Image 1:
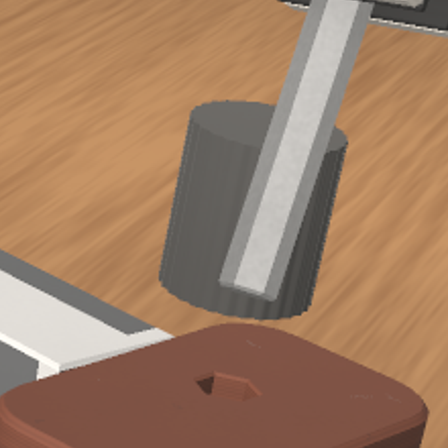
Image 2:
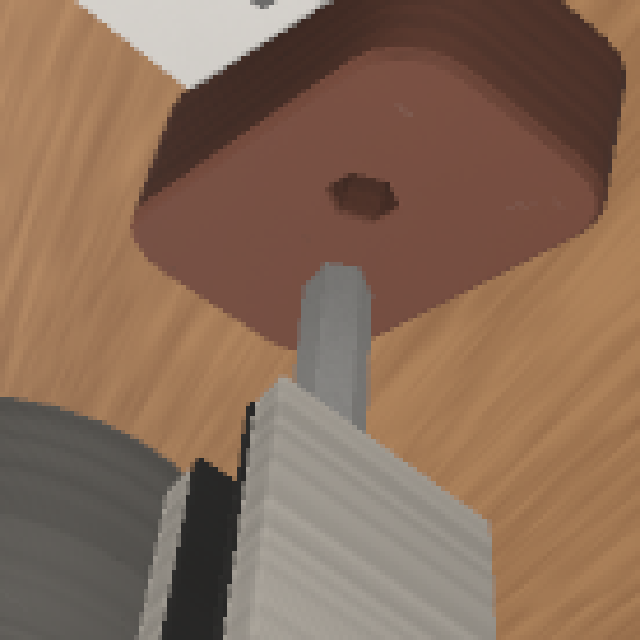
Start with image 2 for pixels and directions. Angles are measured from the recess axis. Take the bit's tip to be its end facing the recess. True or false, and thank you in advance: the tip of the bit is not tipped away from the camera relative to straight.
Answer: False

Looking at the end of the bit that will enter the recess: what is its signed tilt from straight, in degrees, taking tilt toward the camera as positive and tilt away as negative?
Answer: -25°

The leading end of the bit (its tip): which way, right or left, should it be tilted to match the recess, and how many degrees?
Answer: Right, 5°

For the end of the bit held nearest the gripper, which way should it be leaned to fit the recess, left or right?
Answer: left
